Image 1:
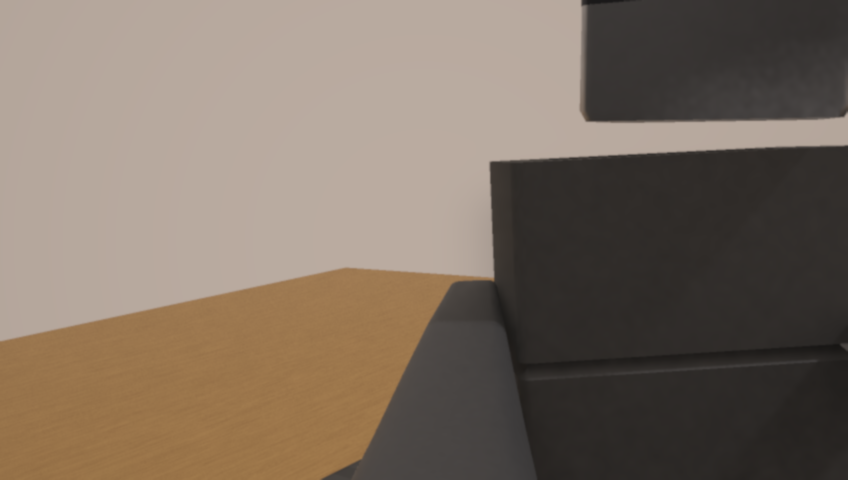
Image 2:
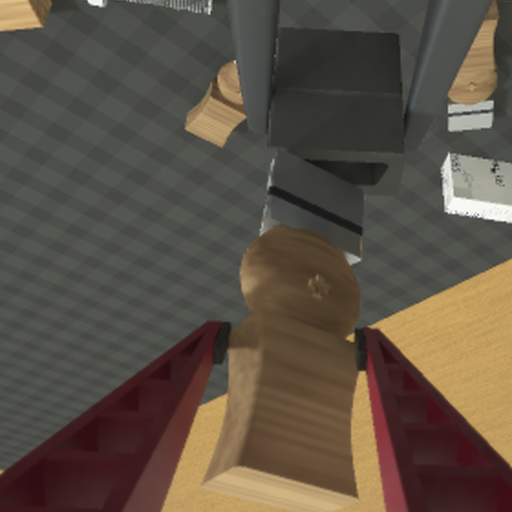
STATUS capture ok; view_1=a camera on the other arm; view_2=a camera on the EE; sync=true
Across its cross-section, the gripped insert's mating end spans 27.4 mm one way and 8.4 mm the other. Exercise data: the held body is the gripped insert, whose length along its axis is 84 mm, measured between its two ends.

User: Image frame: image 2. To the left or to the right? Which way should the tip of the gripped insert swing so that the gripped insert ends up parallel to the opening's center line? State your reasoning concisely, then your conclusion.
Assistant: Tip at x=314, y=177
50 mm back along its center line: x=296, y=344
If it were straight, that would be at x=306, y=345
The difference has a component of 10.3 px to the left
At about 4.47 px/mm, that's 10.3 / 4.47 = 2.3 mm
Its back end leans asin(2.3 / 50) = 3° that way, so its tip points to the right
Answer: Left

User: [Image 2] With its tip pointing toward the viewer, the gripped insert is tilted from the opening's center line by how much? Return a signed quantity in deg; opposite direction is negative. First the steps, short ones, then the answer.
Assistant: Tip at x=314, y=177
50 mm back along its center line: x=296, y=344
If it were straight, that would be at x=306, y=345
The difference has a component of 1.1 px toward the viewer
At about 2.12 px/mm, that's 1.1 / 2.12 = 0.5 mm
Its back end leans asin(0.5 / 50) = 1° that way, so its tip points away from the viewer
Answer: -1

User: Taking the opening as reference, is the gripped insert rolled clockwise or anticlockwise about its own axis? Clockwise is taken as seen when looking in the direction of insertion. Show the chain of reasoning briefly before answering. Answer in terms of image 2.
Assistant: Across its tip, its midline runs from x=272, y=157 to x=354, y=197
Matched to the opening, that would run from x=266, y=173 to x=362, y=181
So it's rolled about 30° clockwise
Answer: Clockwise

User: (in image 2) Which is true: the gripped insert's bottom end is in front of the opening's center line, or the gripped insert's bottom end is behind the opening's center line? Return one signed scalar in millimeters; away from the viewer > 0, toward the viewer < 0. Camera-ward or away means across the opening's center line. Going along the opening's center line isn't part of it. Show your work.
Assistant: Image 2: tip at x=314, y=177, opening at x=334, y=172
Image 1: tip at x=709, y=120, opening at x=658, y=153
Let g be the gap along the axis, d the offset away from image 2's camera, and s the offset to the right in image 2
s ≈ -5.2 mm
In image 2 it looks 1.5 mm out along the axis: 0.74 g + 0.67 d + 0.01 s = 1.5
In image 1 it looks 3.4 mm out along the axis: 1.0 g + 0.01 d - 0.01 s = 3.4
Solving: g = 3.4 mm, d = -1.4 mm
Answer: -1.4
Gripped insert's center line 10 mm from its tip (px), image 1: x=713, y=27
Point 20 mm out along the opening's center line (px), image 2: x=333, y=232
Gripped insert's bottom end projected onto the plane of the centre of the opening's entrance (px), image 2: x=315, y=168
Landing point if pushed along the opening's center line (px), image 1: x=709, y=151
